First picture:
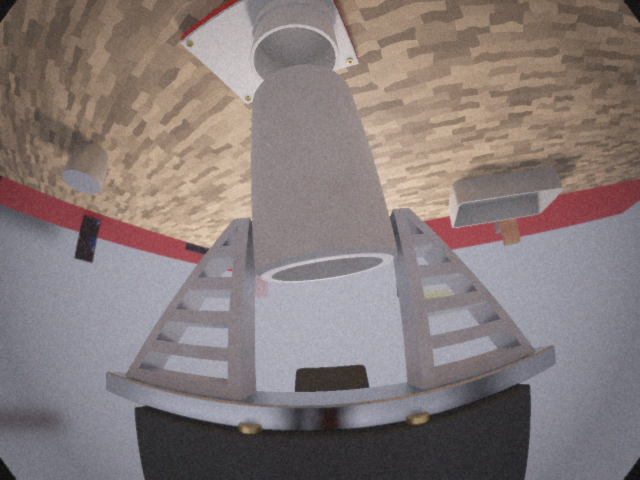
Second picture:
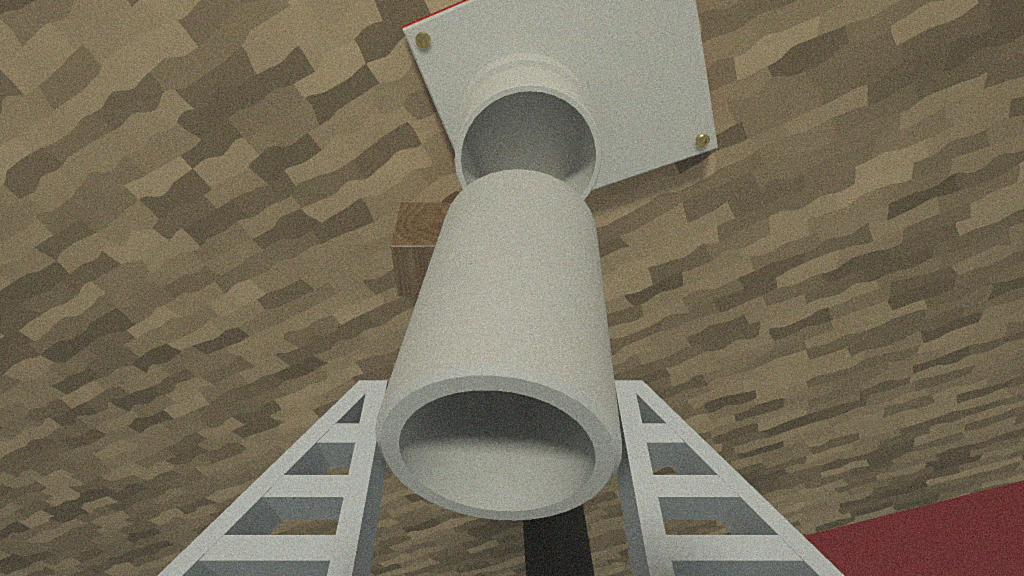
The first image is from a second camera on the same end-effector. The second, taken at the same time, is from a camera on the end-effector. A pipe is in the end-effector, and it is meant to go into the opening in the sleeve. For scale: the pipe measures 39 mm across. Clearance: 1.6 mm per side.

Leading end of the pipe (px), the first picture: (302,105)
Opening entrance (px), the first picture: (294,61)
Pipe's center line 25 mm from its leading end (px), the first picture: (309,153)
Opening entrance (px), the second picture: (528,161)
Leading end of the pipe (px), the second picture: (519,241)
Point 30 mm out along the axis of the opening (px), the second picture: (533,200)
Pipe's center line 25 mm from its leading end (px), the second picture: (512,302)
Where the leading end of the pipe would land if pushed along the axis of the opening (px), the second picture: (515,179)
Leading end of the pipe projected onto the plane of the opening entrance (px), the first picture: (301,51)

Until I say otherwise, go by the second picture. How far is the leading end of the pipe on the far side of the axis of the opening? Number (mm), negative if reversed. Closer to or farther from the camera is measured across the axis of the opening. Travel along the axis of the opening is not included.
5.7

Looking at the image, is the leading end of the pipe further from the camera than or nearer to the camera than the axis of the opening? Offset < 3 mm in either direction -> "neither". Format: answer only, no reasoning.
Further

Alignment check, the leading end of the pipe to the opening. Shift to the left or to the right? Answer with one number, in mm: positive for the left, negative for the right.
-4.6

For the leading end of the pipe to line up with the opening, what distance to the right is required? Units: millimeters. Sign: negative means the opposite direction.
4.6

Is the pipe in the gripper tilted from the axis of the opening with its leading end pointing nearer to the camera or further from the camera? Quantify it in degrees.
3 degrees nearer

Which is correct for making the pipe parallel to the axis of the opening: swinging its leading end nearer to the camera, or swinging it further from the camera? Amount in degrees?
3 degrees further
